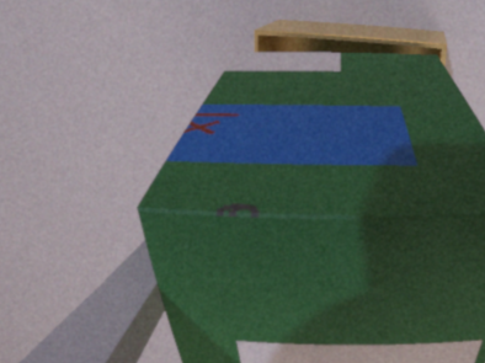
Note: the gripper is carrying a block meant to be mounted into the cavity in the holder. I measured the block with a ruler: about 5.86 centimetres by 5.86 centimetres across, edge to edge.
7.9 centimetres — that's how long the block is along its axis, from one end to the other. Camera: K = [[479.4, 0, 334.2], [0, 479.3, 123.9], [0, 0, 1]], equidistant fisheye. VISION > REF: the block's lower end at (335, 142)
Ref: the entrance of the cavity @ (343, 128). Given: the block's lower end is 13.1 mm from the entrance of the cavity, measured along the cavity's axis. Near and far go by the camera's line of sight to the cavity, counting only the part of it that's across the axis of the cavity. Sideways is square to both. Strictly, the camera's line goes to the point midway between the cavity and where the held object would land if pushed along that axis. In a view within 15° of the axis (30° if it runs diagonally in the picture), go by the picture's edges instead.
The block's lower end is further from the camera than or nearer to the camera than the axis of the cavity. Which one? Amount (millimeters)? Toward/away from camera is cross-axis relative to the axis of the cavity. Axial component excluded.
Nearer, 0.2 mm
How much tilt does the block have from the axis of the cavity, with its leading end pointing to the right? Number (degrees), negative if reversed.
-12
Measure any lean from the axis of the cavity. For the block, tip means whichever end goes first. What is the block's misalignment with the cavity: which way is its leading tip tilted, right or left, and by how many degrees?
Left, 12 degrees
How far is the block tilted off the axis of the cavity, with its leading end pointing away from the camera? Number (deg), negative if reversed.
-1
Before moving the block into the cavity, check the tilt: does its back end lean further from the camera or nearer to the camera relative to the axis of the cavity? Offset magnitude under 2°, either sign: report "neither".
neither
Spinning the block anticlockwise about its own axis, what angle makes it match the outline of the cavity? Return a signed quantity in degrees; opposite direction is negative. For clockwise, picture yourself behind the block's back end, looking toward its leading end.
-1
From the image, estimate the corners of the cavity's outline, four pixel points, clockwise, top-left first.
(257, 34), (441, 48), (422, 216), (260, 195)
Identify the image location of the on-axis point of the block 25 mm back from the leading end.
(335, 185)
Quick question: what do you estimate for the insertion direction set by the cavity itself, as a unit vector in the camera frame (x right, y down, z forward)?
[0.19, -0.33, 0.93]
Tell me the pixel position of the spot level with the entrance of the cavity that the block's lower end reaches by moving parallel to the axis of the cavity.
(343, 128)
